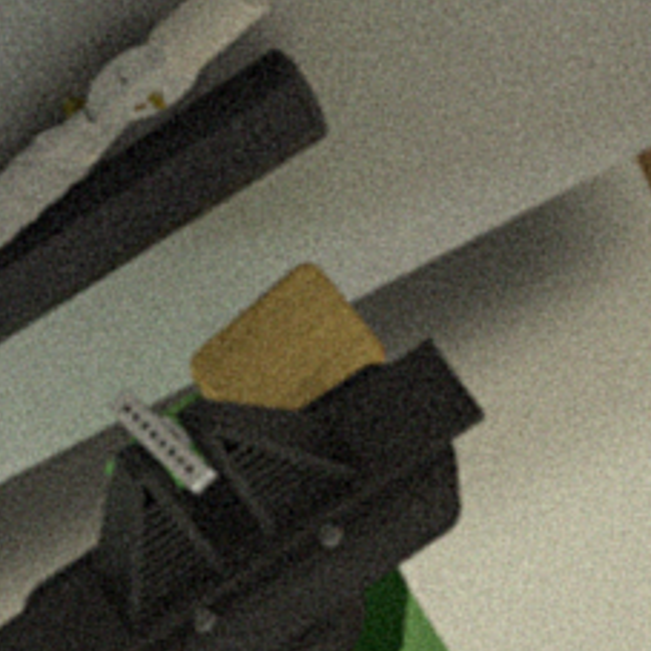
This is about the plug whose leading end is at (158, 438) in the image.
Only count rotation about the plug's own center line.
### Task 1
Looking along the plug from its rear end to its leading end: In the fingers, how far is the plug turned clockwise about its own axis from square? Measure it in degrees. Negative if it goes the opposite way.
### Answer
12

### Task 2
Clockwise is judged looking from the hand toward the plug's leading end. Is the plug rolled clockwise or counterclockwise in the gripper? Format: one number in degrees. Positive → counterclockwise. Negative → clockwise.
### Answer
-12

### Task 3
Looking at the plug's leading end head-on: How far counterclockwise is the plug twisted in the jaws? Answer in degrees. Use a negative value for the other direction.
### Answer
12

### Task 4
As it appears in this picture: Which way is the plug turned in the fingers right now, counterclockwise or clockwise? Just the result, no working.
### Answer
Counterclockwise
